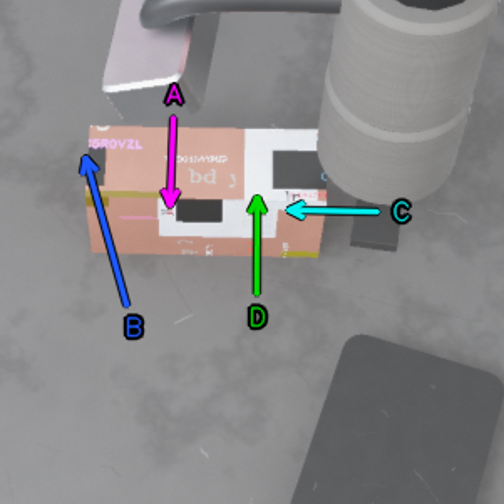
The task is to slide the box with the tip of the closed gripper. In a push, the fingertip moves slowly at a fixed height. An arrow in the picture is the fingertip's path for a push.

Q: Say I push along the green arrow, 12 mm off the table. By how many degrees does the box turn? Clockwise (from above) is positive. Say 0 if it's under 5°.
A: -37
